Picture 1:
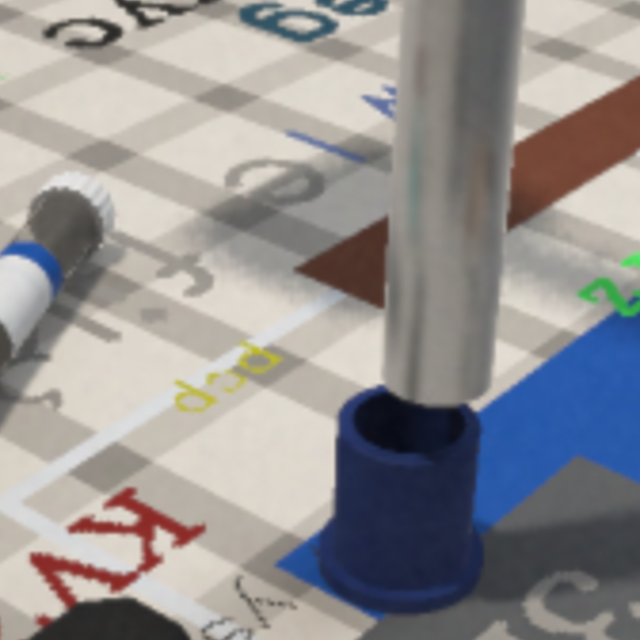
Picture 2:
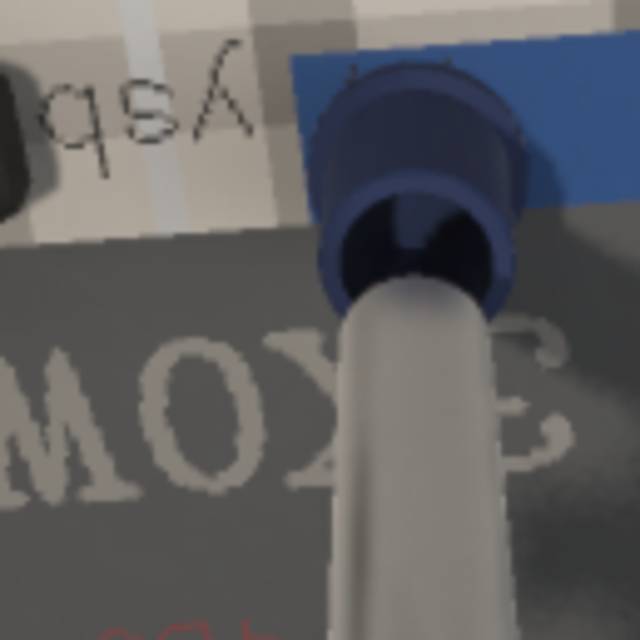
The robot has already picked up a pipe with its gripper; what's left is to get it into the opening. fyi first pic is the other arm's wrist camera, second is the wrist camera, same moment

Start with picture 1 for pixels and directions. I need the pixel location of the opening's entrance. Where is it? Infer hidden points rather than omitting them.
[409, 420]
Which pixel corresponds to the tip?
[437, 376]
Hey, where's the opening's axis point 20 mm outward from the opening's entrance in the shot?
[418, 289]
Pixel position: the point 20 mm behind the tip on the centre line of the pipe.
[446, 235]
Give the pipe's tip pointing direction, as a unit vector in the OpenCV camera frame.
[-0.10, 0.81, 0.58]
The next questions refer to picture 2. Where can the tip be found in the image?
[415, 346]
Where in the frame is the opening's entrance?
[416, 264]
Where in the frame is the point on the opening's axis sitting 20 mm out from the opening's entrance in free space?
[415, 360]
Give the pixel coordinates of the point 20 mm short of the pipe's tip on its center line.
[417, 445]
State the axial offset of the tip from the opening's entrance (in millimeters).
9.0
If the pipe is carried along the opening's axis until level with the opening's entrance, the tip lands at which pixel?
[415, 304]
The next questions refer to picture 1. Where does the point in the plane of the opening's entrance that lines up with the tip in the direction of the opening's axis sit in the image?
[432, 434]
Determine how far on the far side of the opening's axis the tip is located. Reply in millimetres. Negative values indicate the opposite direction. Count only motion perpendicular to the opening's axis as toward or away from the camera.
-2.7
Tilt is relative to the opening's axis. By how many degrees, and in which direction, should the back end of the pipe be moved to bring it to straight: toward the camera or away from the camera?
2.0°, toward the camera
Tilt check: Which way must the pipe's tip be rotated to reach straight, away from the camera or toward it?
The tip must be rotated 2.0° away from the camera.
